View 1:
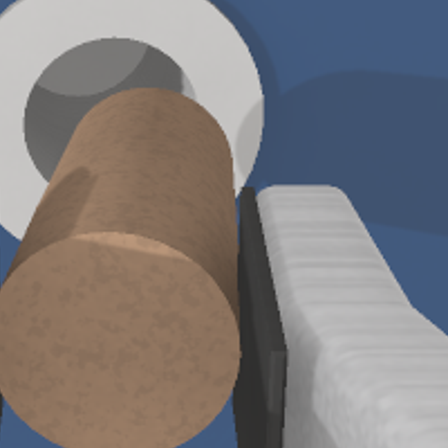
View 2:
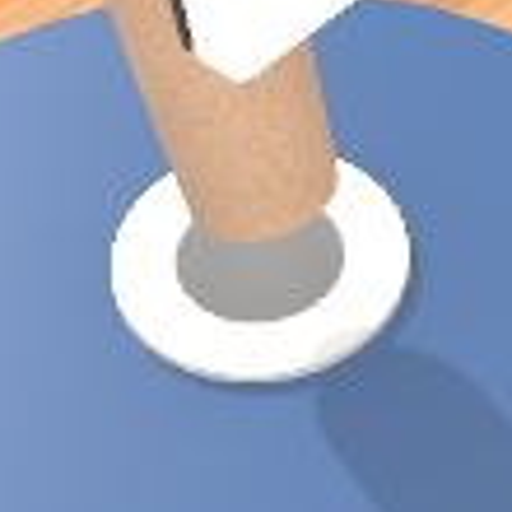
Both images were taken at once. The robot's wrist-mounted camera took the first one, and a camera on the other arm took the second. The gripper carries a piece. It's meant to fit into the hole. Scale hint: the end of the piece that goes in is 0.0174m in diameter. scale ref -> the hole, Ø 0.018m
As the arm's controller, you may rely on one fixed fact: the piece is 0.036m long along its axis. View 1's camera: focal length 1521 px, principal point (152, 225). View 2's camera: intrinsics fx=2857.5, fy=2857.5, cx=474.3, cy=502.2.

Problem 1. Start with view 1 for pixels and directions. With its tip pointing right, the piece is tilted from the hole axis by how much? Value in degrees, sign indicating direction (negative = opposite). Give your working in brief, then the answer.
Tip at (149, 167)
30 mm back along its center line: (120, 309)
If it were straight, that would be at (202, 307)
The difference has a component of 77.9 px left
At about 13.11 px/mm, that's 77.9 / 13.11 = 5.9 mm
Its tail end leans asin(5.9 / 30) = 11° that way, so its tip points right
Final answer: +11
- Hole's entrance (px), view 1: (112, 123)
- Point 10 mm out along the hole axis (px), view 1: (123, 158)
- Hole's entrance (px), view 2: (259, 256)
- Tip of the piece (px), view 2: (263, 189)
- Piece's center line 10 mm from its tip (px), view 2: (239, 112)
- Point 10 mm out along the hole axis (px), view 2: (251, 193)
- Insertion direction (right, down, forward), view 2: [0.03, 0.58, 0.82]
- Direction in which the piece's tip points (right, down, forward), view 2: [0.18, 0.68, 0.72]
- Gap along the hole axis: 12.4 mm
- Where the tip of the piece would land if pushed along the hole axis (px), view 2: (273, 268)
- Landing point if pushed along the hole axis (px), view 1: (133, 123)
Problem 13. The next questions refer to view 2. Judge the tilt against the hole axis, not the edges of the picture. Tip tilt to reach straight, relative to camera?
9° away from the camera.
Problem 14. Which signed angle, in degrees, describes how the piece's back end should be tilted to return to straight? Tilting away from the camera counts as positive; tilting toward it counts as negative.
-9°
